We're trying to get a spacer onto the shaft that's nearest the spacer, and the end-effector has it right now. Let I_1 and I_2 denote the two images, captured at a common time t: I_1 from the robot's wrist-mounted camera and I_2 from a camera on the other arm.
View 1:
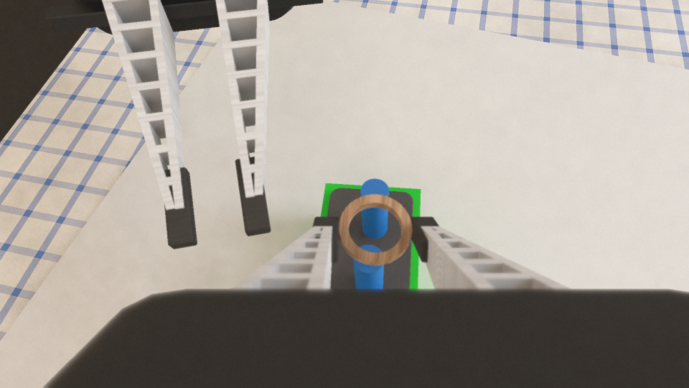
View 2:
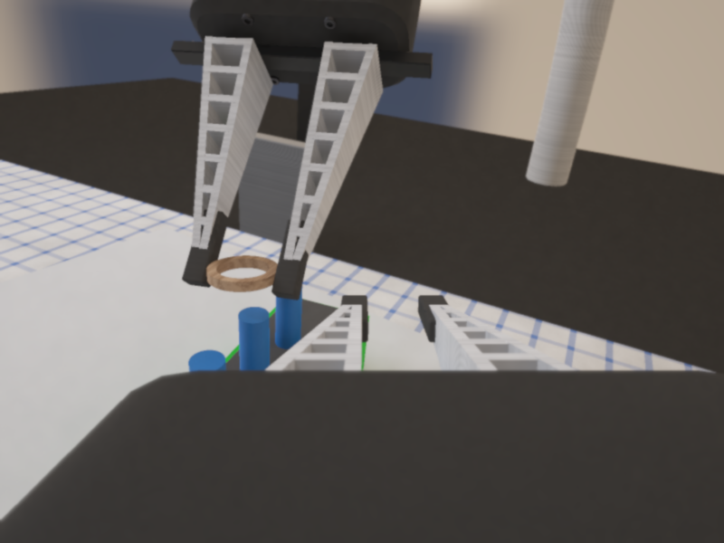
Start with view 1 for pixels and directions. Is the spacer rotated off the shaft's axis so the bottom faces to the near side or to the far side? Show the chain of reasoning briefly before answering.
If it were straight, the spacer would be seen about 27° from end-on
It's seen about 23° from end-on
Its tail end leans 27 - 23 = 4° to the near side, so its bottom points to the far side
=> Far side
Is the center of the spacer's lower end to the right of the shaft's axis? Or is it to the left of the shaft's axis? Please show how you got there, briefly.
Bottom at (374, 231), shaft at (368, 258)
Gap along the axis ≈ 17.4 mm
Pushed straight on, it lands at (374, 251)
Its miss has a component of 6.3 px right
Scale that way ≈ 2.57 px/mm
Offset = 6.3 / 2.57 = 2.5 mm
=> Right
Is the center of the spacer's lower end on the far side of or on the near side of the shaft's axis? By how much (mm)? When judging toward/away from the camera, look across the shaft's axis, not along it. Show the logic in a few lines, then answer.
View 1: bottom at (374, 231), shaft at (368, 258)
View 2: bottom at (243, 277), shaft at (253, 314)
Let g be the gap along the axis, d the offset away from view 1's camera, and s the offset to the right in view 1
s ≈ 2.5 mm
In view 1 it looks 9.6 mm out along the axis: 0.41 g + 0.91 d - 0.01 s = 9.6
In view 2 it looks 13.7 mm out along the axis: 0.84 g - 0.5 d + 0.23 s = 13.7
Solving: g = 17.3 mm, d = 2.8 mm
=> Far side, 2.8 mm
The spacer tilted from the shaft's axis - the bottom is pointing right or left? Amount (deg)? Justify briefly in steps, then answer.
Bottom at (374, 231)
10 mm back along its center line: (376, 220)
If it were straight, that would be at (374, 218)
The difference has a component of 1.6 px right
At about 2.93 px/mm, that's 1.6 / 2.93 = 0.5 mm
Its tail end leans asin(0.5 / 10) = 3° that way, so its bottom points left
=> Left, 3°
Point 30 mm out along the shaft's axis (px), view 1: (367, 221)
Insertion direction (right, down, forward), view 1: [0.05, 0.53, 0.85]
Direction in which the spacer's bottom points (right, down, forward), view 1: [0.00, 0.45, 0.89]
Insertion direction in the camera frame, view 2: [-0.09, 0.88, 0.47]
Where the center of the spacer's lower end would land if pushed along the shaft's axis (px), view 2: (244, 317)
